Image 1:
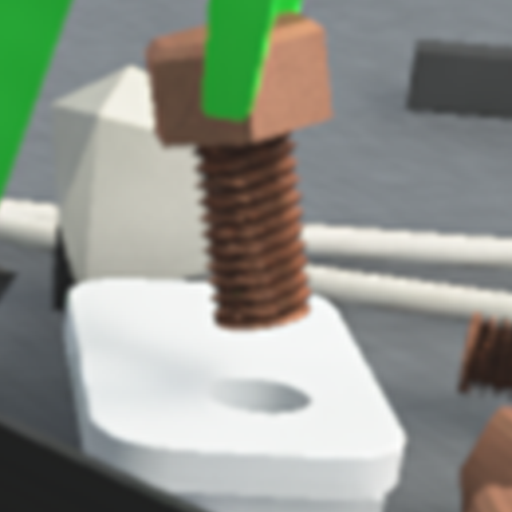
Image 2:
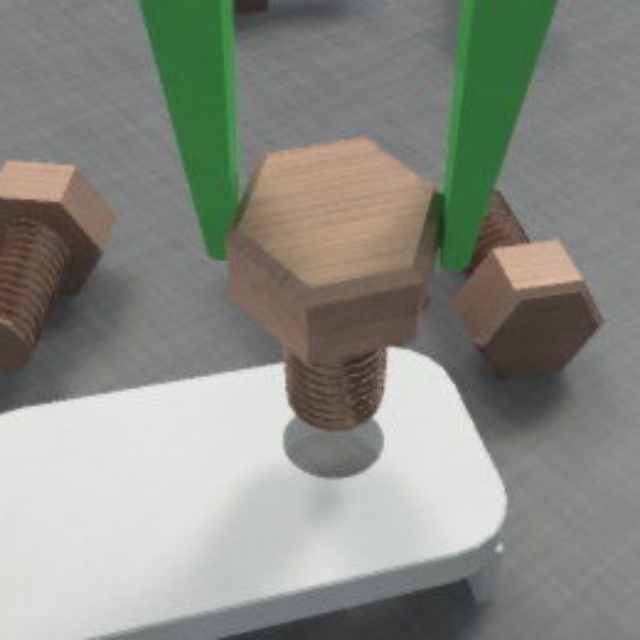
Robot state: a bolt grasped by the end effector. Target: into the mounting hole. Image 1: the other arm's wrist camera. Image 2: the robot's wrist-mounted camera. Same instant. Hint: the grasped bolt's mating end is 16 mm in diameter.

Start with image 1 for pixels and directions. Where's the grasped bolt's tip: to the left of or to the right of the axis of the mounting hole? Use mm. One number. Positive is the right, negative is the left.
-1.0
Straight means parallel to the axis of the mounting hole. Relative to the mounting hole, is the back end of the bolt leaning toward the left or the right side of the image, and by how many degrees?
Toward the left side, 13.8 degrees
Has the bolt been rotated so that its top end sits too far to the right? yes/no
no
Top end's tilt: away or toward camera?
away
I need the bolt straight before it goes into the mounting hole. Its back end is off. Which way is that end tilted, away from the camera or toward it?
Away from the camera.
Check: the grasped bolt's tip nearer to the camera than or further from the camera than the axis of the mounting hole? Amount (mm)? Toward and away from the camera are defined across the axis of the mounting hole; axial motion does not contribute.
0.1 mm further
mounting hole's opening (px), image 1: (258, 395)
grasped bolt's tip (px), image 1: (262, 319)
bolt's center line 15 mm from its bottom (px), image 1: (252, 225)
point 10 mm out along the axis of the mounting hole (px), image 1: (266, 335)
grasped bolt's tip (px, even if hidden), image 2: (335, 391)
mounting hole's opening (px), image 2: (333, 439)
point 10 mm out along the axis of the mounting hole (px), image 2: (334, 398)
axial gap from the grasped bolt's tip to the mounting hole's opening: 12.6 mm
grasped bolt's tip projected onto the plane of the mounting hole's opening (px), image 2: (333, 444)
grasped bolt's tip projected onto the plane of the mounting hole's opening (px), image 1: (251, 394)
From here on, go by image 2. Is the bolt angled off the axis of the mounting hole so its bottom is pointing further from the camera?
yes
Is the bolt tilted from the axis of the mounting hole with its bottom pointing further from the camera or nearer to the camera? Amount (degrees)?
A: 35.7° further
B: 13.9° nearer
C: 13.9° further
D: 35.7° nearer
C
